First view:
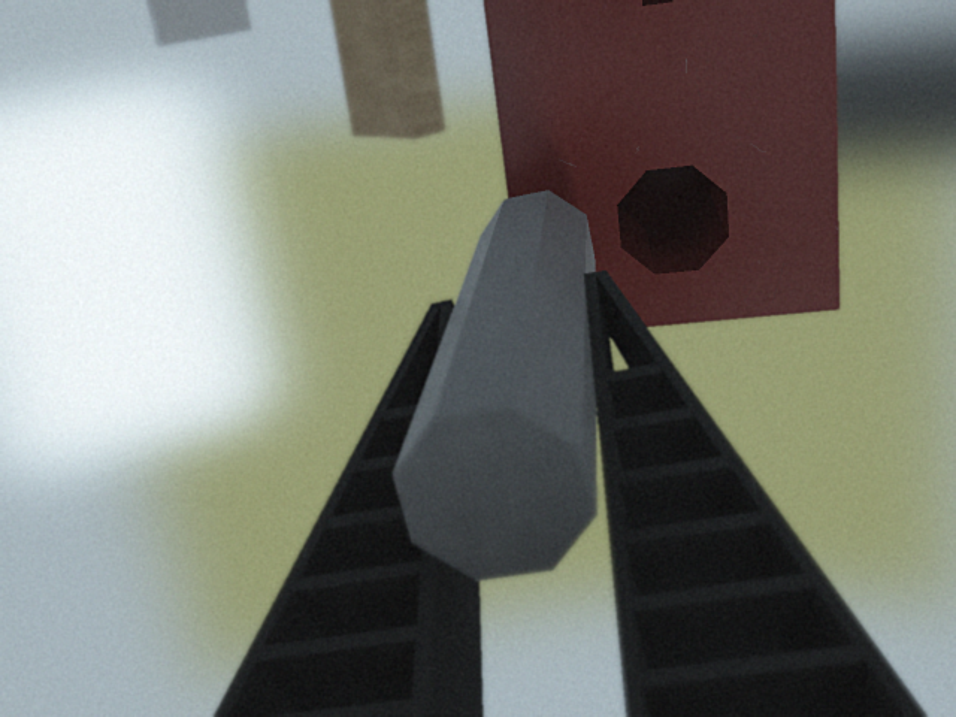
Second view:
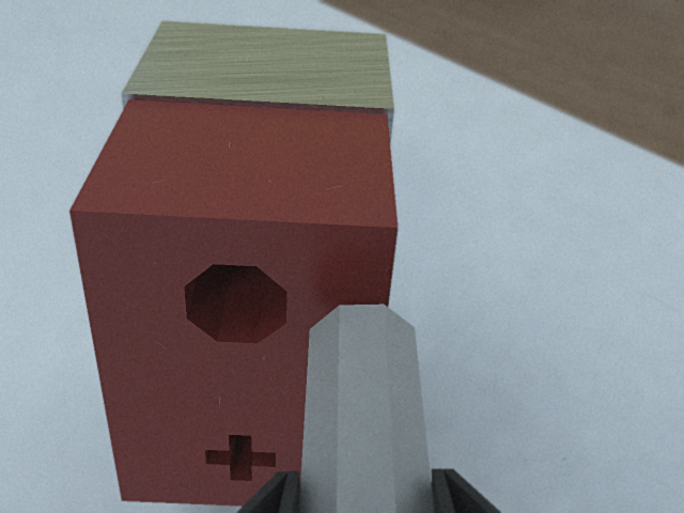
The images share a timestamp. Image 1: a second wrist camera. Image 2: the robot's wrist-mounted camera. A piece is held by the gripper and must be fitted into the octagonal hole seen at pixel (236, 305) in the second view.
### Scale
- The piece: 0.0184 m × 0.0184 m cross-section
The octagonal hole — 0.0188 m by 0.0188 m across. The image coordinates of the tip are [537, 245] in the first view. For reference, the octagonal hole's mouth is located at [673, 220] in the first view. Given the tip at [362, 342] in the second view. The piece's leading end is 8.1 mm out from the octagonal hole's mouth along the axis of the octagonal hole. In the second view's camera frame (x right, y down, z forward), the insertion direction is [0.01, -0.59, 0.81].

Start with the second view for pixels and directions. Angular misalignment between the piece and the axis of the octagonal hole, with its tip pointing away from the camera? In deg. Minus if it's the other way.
0
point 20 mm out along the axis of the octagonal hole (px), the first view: [682, 252]
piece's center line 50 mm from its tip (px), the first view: [519, 352]
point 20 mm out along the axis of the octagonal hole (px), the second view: [222, 383]
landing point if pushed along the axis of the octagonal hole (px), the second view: [361, 312]
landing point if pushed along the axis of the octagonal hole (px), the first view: [539, 233]
